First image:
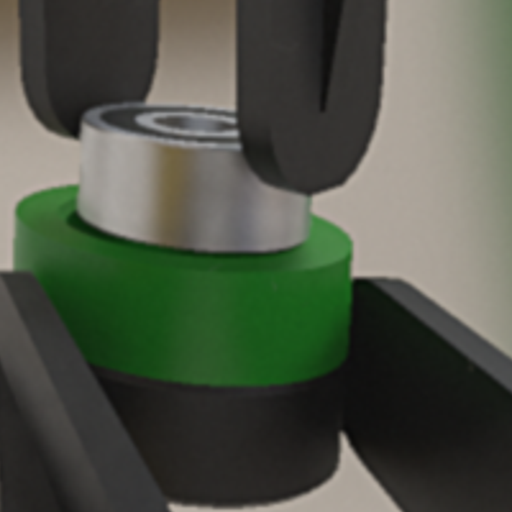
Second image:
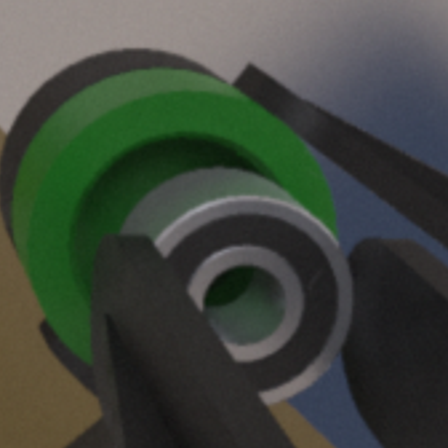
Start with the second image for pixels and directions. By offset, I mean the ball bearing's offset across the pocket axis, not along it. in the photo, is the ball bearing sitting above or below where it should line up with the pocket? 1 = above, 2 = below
2
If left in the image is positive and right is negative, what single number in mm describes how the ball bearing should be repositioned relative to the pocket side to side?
+3.3 mm
